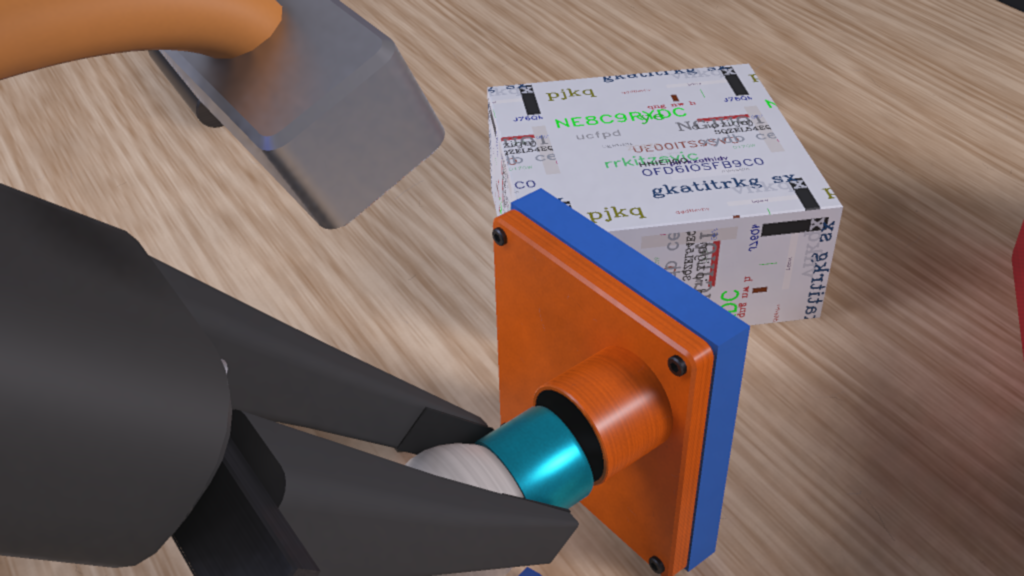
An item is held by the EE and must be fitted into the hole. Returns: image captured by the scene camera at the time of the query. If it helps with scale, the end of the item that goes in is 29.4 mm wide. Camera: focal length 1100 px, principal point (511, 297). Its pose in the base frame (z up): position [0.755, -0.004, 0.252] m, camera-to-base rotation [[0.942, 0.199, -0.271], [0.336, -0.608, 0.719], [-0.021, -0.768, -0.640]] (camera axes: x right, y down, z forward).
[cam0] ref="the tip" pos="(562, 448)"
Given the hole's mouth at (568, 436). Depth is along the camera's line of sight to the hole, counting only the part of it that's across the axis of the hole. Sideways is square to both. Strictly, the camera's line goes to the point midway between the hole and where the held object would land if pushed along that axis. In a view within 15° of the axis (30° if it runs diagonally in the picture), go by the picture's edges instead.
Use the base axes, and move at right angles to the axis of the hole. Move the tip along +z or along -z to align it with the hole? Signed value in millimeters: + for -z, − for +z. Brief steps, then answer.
Move toward the bottom of the picture ≈ -2.2 mm, along [0.70, -0.43, -0.57]
Move to the far side ≈ -0.6 mm, along [-0.48, 0.30, -0.82]
z: -2.2 × -0.57 + -0.6 × -0.82 = 1.7 mm
Answer: -1.7

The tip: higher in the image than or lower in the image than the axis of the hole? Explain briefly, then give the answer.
Tip at (562, 448), hole at (568, 436)
Gap along the axis ≈ 3.4 mm
Pushed straight in, it lands at (571, 443)
Its miss has a component of 7.7 px toward the bottom of the picture
Scale that way ≈ 3.55 px/mm
Offset = 7.7 / 3.55 = 2.2 mm
Answer: Lower

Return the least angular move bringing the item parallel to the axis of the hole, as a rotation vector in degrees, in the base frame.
[-6, 4, 4]

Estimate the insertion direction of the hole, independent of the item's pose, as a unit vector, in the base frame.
[0.52, 0.85, 0.00]

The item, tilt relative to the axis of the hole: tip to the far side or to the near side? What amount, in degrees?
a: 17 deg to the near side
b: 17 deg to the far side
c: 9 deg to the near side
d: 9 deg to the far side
c

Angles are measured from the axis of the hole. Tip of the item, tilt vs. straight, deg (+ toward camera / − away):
9°

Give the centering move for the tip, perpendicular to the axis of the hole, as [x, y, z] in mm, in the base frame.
[-1.2, 0.7, 1.7]
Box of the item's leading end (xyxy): [533, 406, 593, 491]
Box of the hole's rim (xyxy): [535, 389, 603, 482]
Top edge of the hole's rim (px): (540, 391)
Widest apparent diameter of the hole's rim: 105 px
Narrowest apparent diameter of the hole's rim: 48 px
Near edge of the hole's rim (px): (589, 422)
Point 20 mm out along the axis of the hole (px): (514, 470)
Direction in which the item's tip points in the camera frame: [0.81, -0.47, 0.34]
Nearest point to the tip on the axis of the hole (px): (559, 441)
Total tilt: 9 deg
